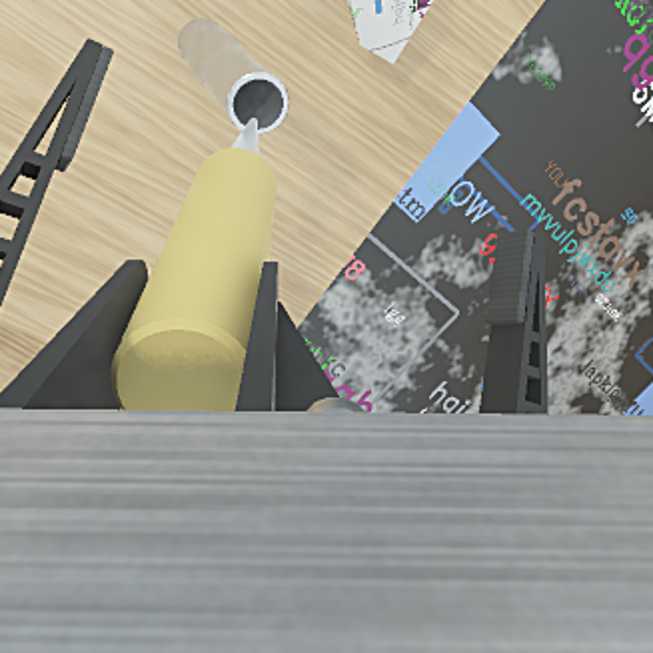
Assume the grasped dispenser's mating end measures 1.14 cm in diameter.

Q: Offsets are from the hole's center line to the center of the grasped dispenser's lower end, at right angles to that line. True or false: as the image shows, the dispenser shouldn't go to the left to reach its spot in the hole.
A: True
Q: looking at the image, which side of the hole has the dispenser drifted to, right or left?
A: left
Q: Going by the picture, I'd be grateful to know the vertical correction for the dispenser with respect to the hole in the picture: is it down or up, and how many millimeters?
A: Up, 2.6 mm
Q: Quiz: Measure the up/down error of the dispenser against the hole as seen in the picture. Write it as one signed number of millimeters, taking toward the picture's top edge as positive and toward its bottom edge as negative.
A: -2.6 mm
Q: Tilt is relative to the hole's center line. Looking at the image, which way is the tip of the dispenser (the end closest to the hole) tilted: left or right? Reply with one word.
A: right
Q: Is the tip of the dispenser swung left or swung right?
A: It's swung right.
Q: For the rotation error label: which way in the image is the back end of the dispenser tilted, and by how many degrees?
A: Left, 15°
